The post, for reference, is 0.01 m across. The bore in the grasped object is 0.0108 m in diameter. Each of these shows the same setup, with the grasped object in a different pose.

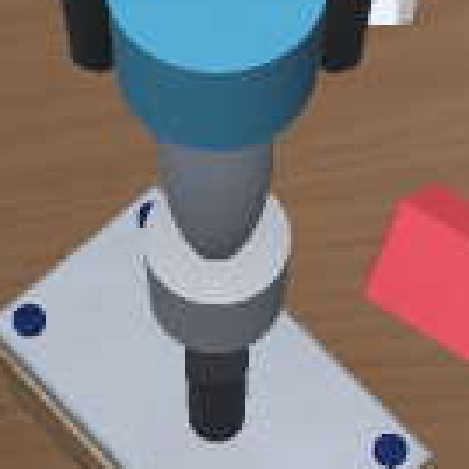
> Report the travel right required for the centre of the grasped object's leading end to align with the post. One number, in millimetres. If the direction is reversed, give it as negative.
0.0

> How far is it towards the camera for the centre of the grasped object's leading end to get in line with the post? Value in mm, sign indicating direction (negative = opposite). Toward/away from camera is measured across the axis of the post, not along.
0.0

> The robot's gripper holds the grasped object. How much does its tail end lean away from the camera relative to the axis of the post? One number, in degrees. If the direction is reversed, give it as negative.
0

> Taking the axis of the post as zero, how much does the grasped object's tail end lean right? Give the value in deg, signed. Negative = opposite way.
0

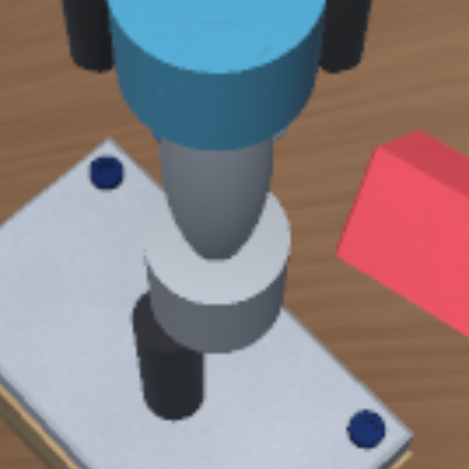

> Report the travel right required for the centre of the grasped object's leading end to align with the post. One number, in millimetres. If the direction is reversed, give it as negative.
-7.0

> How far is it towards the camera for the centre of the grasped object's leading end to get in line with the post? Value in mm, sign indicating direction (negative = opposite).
3.6

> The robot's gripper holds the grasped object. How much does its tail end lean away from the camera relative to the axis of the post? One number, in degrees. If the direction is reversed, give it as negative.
0

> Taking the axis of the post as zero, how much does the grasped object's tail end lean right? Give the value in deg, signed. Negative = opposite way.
0

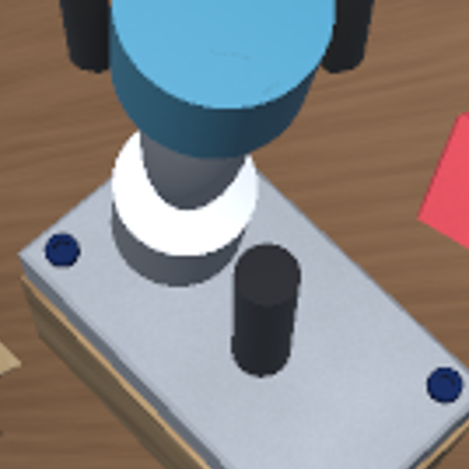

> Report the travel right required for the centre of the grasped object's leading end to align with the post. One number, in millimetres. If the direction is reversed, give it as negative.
13.0

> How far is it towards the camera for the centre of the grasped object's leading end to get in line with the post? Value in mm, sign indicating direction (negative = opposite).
3.6

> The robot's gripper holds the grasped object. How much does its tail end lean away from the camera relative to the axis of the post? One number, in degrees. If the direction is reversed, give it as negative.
-10

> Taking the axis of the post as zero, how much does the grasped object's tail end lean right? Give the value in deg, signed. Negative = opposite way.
5

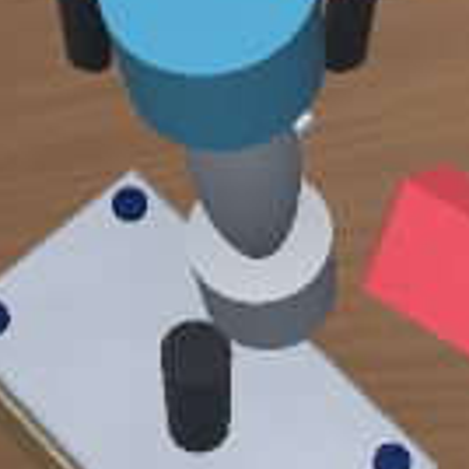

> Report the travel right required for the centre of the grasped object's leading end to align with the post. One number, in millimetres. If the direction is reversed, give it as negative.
-9.9

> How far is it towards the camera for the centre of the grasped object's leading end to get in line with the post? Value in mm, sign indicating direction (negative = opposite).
9.3

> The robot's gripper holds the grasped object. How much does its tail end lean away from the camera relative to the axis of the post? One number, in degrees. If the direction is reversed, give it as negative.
-1

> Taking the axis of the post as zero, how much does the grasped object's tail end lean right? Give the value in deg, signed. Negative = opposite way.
-6

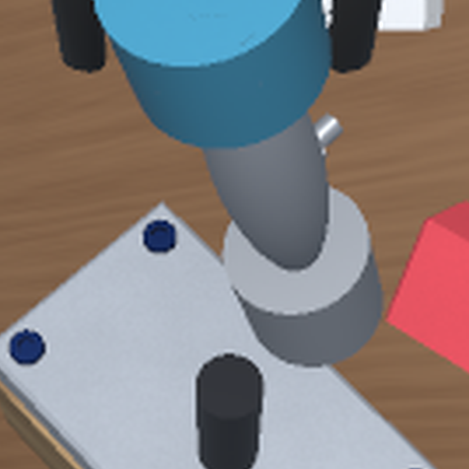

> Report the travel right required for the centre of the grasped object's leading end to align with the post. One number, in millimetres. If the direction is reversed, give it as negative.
-10.9

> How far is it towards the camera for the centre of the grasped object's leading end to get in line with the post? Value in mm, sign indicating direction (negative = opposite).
8.7

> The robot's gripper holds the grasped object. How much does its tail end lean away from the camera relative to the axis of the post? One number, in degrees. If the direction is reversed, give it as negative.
1

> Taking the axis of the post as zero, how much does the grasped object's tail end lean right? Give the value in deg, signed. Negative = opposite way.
-12
